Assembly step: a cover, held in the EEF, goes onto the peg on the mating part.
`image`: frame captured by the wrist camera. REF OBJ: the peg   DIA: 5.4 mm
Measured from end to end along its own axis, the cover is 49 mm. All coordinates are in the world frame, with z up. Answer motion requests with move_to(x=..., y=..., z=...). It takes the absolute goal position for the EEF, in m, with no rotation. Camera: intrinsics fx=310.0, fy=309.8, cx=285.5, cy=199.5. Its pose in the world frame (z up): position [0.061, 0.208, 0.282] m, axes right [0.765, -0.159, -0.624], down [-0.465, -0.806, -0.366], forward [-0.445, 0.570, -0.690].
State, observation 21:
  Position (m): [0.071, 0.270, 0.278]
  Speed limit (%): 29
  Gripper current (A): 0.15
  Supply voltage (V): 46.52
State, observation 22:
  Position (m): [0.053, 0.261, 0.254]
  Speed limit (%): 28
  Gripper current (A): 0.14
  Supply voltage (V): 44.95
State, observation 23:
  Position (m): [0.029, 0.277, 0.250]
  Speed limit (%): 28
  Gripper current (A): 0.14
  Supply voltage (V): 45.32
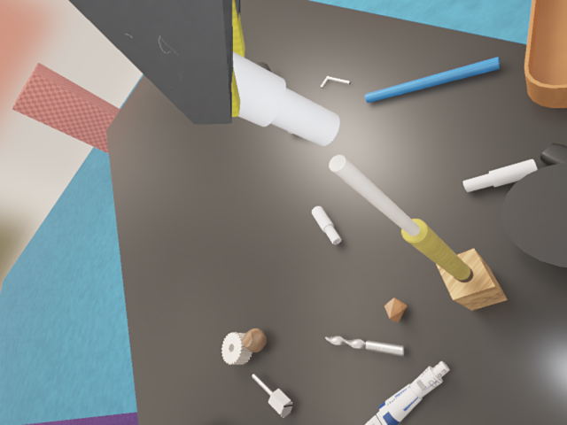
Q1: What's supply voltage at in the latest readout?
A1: 45.32 V
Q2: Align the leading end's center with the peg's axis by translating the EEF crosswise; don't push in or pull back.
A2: move_to(x=0.027, y=0.267, z=0.250)
